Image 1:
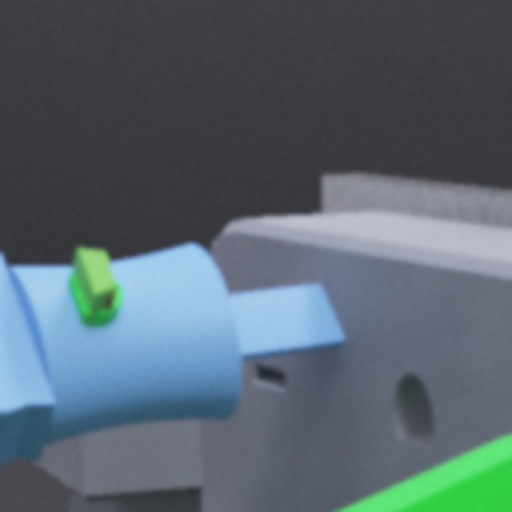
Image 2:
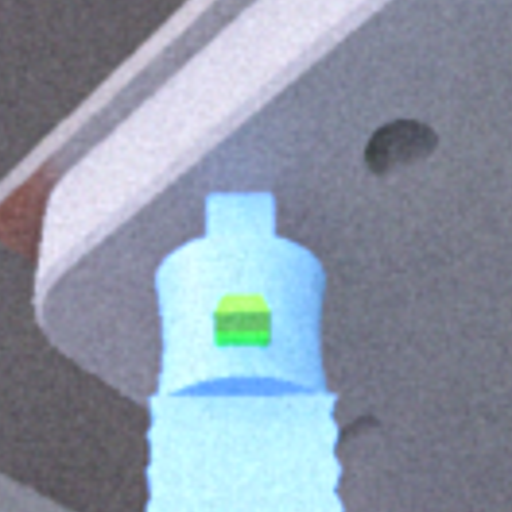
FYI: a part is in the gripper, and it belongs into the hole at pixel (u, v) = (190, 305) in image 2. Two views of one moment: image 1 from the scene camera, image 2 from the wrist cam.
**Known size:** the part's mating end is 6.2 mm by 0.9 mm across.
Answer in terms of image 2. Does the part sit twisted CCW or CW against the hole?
It sits twisted 44° CW.
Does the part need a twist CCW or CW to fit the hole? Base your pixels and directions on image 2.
It needs a 44° twist CCW.
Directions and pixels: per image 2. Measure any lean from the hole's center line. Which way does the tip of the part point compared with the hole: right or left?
Left
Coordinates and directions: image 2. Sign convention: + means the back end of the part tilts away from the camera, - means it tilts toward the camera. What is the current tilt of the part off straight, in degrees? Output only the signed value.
+3
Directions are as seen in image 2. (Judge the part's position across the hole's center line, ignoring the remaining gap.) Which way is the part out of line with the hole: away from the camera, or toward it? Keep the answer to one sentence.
It is out of line toward the camera.
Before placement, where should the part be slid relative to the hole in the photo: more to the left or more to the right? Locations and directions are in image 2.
It should be slid more to the left.
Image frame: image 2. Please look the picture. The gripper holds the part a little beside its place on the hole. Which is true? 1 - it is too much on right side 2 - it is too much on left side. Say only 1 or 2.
1
